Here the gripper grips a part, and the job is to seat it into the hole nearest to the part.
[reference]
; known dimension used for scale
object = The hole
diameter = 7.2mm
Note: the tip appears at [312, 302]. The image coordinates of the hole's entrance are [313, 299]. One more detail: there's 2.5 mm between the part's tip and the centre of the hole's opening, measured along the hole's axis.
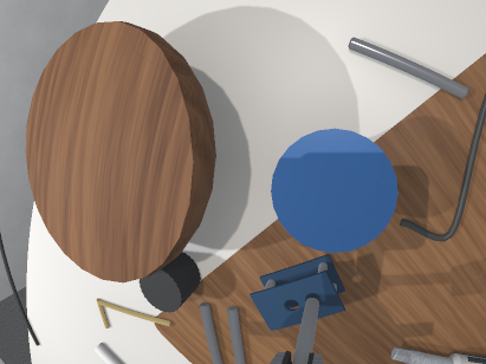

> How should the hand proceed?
It's lined up and straight, so push it straight in.

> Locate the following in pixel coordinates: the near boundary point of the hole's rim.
[314, 294]

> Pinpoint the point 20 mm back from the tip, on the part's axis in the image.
[308, 324]

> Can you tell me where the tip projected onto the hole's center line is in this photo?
[312, 302]

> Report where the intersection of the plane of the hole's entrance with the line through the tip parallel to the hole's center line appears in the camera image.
[313, 299]
